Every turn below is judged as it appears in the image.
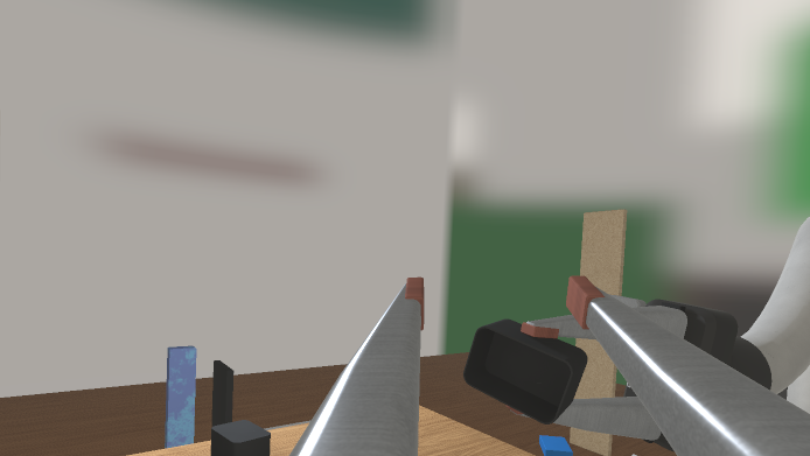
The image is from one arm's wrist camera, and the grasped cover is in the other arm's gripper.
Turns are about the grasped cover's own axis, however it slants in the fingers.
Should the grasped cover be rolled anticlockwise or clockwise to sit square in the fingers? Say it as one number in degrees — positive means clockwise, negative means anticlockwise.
-8
